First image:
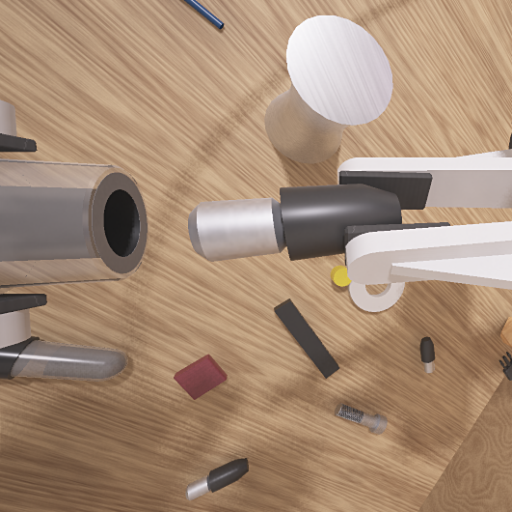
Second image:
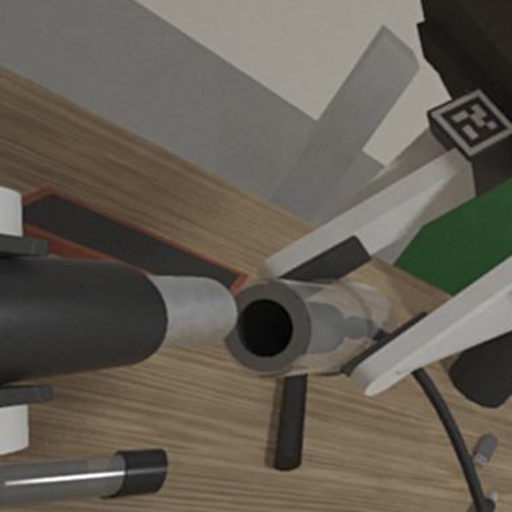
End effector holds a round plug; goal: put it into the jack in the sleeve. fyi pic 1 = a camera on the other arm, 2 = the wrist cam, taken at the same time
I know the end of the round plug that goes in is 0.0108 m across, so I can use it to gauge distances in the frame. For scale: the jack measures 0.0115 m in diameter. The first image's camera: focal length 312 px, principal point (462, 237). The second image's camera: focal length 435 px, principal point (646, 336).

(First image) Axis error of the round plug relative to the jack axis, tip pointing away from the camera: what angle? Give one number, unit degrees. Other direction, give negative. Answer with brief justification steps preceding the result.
If it were straight, the round plug would be seen about 75° from end-on
It's seen about 76° from end-on
Its rear end leans 76 - 75 = 1° farther from the camera, so its tip points closer to the camera
Final answer: -1
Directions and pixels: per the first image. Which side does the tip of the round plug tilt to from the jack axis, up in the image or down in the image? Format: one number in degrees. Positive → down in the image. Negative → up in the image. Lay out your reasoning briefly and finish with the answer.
Tip at (196, 233)
30 mm back along its center line: (368, 216)
If it were straight, that would be at (370, 230)
The difference has a component of 13.9 px up in the image
At about 4.57 px/mm, that's 13.9 / 4.57 = 3.0 mm
Its rear end leans asin(3.0 / 30) = 6° that way, so its tip points down in the image
Final answer: 6
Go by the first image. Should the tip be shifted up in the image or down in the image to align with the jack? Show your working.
Tip at (196, 233), jack at (123, 223)
Gap along the axis ≈ 10.5 mm
Pushed straight in, it lands at (114, 234)
Its miss has a component of 10.7 px down in the image
Scale that way ≈ 6.01 px/mm
Offset = 10.7 / 6.01 = 1.8 mm
Final answer: Up
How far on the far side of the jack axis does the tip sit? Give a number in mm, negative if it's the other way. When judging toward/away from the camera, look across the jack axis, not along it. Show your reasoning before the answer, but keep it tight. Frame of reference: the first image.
The first image: tip at (196, 233), jack at (123, 223)
The second image: tip at (212, 309), jack at (265, 328)
Let g be the gap along the axis, d the offset away from the first image's camera, and s the offset downward in the first image
s ≈ 1.8 mm
In the first image it looks 8.7 mm out along the axis: 0.93 g + 0.37 d = 8.7
In the second image it looks -3.2 mm across the axis (down is positive): 0.66 d - 0.75 s = -3.2
Solving: g = 10.5 mm, d = -2.8 mm
Final answer: -2.8
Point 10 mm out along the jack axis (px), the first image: (197, 223)
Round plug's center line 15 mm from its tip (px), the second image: (104, 314)
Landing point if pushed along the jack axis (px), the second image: (268, 311)
